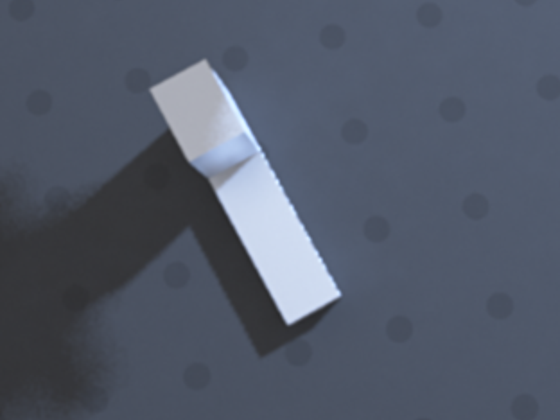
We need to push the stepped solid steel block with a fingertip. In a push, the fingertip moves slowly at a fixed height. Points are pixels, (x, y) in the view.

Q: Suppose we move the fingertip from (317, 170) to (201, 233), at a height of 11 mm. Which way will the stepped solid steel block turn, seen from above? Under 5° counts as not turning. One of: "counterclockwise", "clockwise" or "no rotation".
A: clockwise
